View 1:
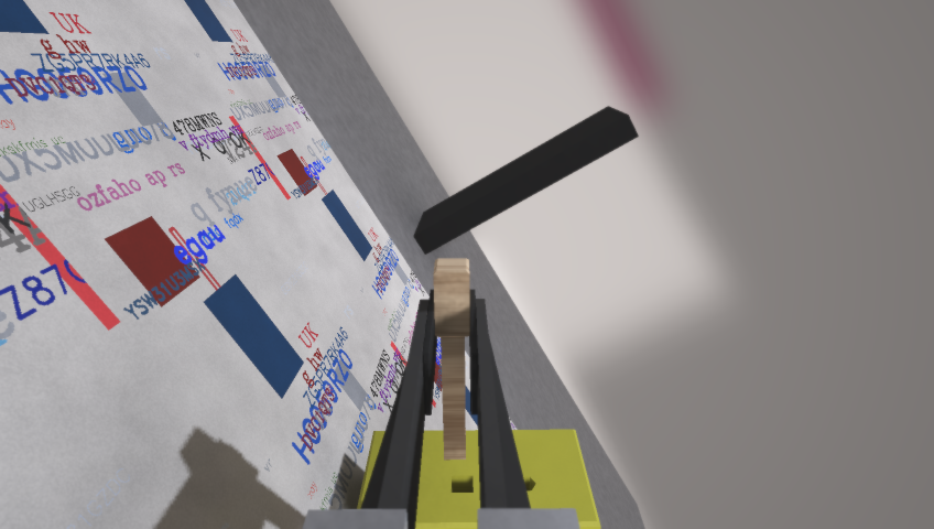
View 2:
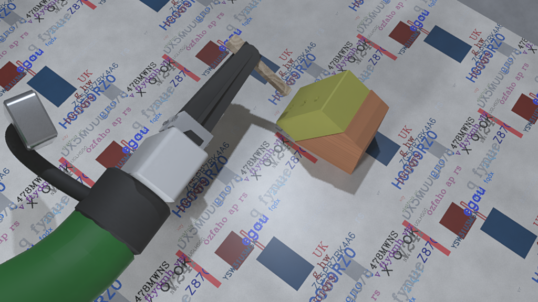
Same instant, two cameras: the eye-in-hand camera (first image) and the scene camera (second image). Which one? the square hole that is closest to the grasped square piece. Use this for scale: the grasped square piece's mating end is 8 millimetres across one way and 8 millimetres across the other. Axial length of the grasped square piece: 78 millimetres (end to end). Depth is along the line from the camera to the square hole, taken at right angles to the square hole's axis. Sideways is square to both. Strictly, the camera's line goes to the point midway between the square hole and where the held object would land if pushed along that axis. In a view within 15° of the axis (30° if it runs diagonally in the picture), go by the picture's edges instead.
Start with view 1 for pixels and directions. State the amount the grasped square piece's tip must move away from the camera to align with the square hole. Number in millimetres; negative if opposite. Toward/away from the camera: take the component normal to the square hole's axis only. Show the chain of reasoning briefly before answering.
View 1: tip at [455, 452], square hole at [462, 484]
View 2: tip at [288, 93], square hole at [303, 103]
Let g be the gap along the axis, d the offset away from view 1's camera, and s the offset to the right in view 1
s ≈ -2.6 mm
In view 1 it looks 11.0 mm out along the axis: 0.69 g + 0.72 d + 0.01 s = 11.0
In view 2 it looks 3.4 mm across the axis (down is positive): -0.88 d - 0.48 s = 3.4
Solving: g = 18.5 mm, d = -2.4 mm
So: 2.4

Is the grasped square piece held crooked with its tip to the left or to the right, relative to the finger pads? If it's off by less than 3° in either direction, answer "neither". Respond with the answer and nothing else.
neither

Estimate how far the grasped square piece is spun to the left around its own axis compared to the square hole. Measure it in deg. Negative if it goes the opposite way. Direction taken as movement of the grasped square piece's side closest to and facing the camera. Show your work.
Across its tip, its midline runs from [444, 452] to [465, 452]
Matched to the square hole, that would run from [444, 452] to [465, 452]
So it's rolled about 0°
So: 0
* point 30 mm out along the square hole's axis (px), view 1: [461, 424]
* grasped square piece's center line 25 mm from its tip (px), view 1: [454, 399]
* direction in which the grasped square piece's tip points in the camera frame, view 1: [0.00, 0.91, 0.42]
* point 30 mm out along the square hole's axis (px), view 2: [282, 83]
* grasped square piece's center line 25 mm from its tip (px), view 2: [270, 76]
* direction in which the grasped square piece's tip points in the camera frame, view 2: [0.72, 0.63, 0.30]
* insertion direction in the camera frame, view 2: [0.72, 0.63, 0.30]
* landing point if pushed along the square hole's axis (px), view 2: [301, 105]
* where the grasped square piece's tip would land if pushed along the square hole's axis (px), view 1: [455, 489]
